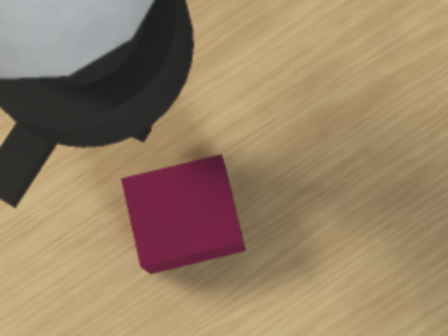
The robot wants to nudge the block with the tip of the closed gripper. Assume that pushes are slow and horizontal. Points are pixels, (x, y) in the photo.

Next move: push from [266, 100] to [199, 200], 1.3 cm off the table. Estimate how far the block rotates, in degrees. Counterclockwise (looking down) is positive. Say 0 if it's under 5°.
0
